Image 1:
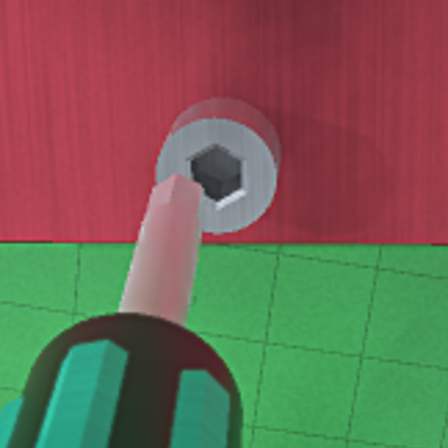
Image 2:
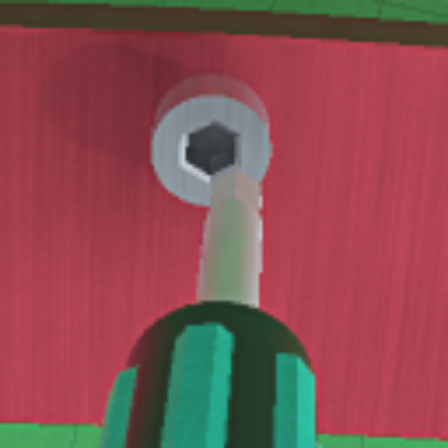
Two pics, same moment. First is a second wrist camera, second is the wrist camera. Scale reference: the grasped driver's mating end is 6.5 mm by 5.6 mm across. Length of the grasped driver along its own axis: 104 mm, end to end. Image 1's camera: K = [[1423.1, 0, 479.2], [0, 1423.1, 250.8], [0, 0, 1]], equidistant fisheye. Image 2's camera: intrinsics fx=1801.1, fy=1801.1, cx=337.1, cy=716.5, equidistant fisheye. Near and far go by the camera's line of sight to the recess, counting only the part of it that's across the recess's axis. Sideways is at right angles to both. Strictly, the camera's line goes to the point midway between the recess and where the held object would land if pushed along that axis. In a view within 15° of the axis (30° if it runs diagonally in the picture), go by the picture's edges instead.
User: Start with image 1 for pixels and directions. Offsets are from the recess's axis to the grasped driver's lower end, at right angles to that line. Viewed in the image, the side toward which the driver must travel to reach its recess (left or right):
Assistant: Right
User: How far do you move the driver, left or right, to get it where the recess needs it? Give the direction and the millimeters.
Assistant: 3 mm right
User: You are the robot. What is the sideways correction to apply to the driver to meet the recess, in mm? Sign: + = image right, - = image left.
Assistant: +3 mm
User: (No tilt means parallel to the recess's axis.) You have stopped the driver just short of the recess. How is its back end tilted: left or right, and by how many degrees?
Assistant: Right, 2°
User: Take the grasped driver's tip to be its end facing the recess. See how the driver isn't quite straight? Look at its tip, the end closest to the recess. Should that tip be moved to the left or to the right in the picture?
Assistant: Right
